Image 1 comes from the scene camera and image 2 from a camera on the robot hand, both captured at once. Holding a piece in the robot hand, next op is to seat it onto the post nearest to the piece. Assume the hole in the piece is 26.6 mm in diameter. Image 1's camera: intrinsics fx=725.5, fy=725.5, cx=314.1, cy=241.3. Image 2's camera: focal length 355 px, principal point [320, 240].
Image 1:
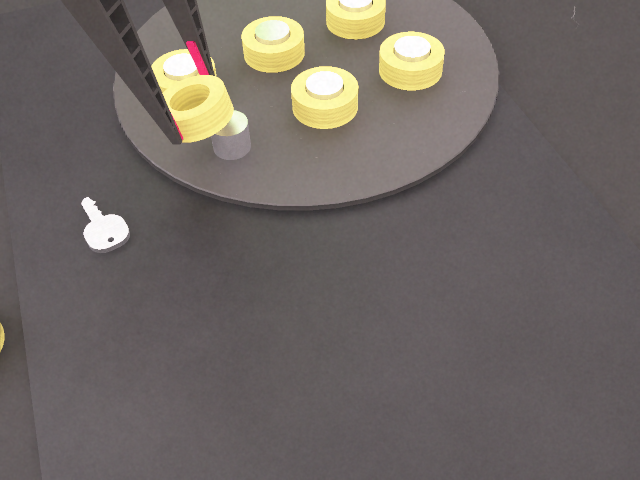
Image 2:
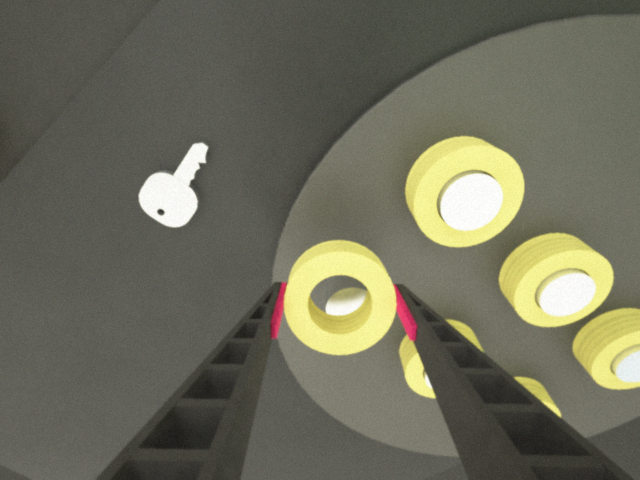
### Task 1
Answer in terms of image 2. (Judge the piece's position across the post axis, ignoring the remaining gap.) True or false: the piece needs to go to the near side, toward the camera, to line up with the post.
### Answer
False

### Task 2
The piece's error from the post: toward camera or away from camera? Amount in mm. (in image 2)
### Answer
Toward camera, 16.7 mm.

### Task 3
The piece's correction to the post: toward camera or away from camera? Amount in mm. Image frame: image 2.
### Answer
Away from camera, 16.7 mm.

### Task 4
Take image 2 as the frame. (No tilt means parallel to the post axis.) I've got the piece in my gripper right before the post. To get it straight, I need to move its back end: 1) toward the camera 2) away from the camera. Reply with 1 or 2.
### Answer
2

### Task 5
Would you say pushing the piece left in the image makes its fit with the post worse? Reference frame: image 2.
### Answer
Yes

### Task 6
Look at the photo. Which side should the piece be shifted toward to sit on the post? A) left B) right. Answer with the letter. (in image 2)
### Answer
B

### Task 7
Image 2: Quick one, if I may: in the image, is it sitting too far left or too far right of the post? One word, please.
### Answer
left
